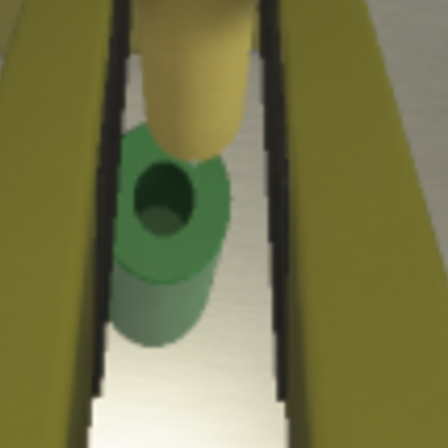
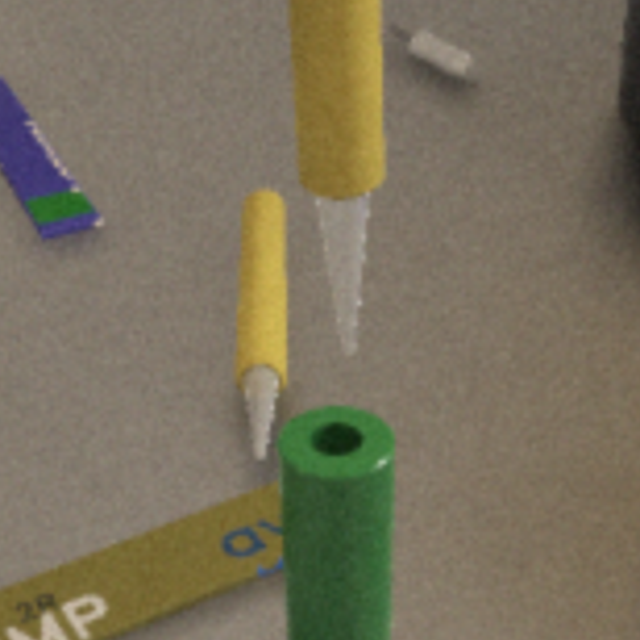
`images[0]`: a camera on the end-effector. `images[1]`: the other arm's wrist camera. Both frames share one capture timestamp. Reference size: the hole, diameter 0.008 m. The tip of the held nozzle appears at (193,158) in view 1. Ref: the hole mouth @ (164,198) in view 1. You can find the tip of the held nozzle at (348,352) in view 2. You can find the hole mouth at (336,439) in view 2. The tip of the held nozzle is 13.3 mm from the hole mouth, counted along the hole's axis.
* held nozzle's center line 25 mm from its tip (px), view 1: (193,108)
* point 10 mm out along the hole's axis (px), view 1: (166,180)
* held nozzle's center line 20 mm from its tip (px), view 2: (343,231)
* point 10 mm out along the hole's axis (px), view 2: (335,383)
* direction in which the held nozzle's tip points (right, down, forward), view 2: [0.03, 0.75, 0.66]
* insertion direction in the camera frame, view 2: [0.00, 0.77, 0.64]
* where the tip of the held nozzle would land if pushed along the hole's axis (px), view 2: (349,426)
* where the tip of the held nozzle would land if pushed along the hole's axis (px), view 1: (188,182)
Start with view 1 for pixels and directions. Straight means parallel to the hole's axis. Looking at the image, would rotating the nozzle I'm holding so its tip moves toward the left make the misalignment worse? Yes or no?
No
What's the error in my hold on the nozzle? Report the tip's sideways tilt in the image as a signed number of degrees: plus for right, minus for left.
2°
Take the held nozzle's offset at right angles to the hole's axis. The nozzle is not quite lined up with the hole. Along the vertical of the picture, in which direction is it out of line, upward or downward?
Upward
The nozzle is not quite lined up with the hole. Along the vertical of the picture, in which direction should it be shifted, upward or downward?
Downward
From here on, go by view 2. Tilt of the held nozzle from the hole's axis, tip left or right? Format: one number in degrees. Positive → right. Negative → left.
+2
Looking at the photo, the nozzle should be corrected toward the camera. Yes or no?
Yes
